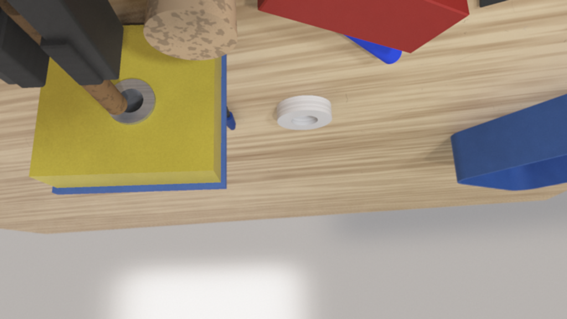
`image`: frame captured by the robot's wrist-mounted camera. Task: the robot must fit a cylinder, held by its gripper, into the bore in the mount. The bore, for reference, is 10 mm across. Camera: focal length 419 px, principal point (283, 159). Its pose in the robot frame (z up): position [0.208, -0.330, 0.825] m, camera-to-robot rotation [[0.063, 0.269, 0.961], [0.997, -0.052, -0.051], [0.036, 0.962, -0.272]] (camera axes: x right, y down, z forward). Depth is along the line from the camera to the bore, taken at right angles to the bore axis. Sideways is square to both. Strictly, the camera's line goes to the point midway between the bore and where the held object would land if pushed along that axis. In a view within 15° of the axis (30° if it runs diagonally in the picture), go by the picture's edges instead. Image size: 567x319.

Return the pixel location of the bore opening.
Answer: (130, 100)

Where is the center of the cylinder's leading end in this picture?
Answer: (116, 104)

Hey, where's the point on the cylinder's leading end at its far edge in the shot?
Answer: (109, 97)

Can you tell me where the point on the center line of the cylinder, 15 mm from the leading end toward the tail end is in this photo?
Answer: (101, 88)

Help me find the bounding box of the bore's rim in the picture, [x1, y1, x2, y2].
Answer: [117, 88, 143, 112]

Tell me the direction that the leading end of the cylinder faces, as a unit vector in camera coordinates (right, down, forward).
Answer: [-0.05, 0.23, 0.97]

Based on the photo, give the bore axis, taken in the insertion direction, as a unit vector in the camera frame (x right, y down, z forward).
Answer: [-0.01, 0.27, 0.96]

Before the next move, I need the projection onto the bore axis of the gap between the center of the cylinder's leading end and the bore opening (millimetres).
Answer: 4.9 mm

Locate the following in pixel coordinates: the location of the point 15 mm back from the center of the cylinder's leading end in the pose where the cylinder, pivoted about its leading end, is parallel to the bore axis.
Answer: (99, 87)

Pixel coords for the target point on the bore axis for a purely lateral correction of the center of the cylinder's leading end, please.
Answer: (125, 95)

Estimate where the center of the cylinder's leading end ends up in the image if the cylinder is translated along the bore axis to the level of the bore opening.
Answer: (121, 109)

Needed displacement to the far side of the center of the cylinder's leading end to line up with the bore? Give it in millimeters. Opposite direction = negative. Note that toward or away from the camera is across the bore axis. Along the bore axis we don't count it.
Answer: 0.8

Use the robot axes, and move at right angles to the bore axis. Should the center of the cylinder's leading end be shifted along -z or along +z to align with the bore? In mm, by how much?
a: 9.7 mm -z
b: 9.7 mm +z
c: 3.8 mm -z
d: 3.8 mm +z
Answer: c

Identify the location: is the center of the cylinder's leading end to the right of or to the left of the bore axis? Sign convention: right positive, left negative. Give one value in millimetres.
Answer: -4.8

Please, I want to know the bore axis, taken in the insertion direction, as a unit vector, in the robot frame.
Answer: [1.00, -0.07, 0.00]

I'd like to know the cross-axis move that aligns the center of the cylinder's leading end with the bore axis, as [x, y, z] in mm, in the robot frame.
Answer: [0.2, 3.1, -3.8]

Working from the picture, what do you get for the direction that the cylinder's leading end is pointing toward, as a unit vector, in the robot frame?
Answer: [0.99, -0.11, -0.04]

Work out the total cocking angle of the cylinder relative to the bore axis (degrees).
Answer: 3°
